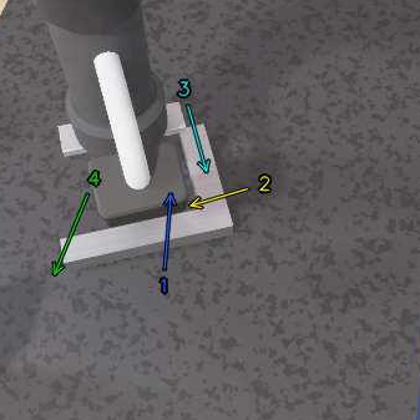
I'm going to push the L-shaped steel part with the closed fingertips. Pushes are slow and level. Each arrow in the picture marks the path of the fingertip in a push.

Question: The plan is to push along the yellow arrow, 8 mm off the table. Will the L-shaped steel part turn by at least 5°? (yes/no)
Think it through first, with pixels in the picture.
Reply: The push goes from (248, 188) to (190, 205).
In the picture, it goes mostly left.
The center of mass is at (168, 211).
The push's line passes through the center of mass.
Pushing left, through the center of mass, slides it with almost no turn.
Answer: no
